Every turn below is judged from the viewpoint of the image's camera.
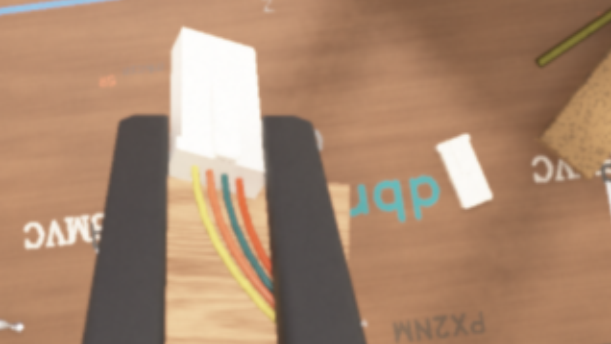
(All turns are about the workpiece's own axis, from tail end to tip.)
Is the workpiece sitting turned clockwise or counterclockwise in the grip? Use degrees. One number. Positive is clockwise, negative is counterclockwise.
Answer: 20.3

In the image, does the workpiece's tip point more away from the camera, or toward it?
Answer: Away
